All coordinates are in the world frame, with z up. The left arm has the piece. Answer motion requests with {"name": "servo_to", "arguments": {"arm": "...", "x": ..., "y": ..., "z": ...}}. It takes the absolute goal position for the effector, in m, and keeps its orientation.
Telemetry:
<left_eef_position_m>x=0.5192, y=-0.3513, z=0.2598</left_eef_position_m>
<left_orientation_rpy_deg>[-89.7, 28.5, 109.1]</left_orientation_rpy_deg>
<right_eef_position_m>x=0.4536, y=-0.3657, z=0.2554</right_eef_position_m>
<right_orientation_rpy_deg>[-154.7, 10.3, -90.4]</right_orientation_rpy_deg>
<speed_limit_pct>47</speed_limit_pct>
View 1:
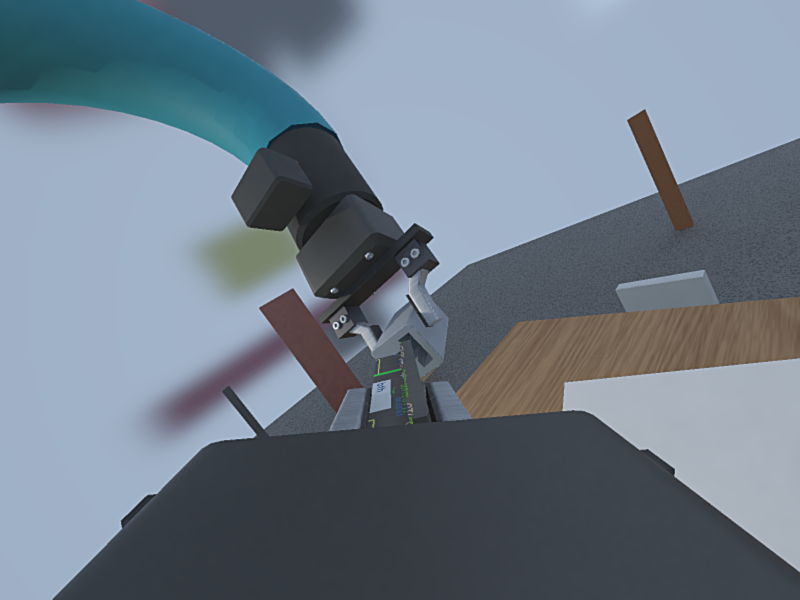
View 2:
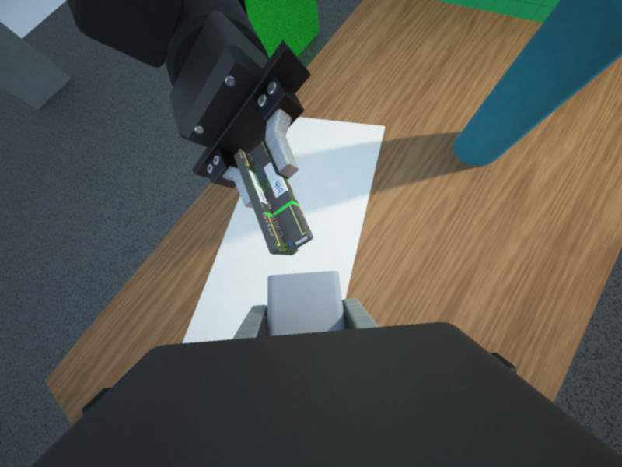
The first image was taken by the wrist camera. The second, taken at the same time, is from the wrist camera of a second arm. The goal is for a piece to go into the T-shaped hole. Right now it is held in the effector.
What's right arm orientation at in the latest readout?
[-154.7, 10.3, -90.4]
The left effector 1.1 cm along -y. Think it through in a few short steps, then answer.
Now at x=0.5192, y=-0.3513, z=0.2598
Move by x=0.0000, y=-0.0110, z=0.0000
x: 0.5192 + 0.0000 = 0.5192
y: -0.3513 - 0.0110 = -0.3623
z: 0.2598 + 0.0000 = 0.2598
Final answer: {"name": "servo_to", "arguments": {"arm": "left", "x": 0.5192, "y": -0.3623, "z": 0.2598}}
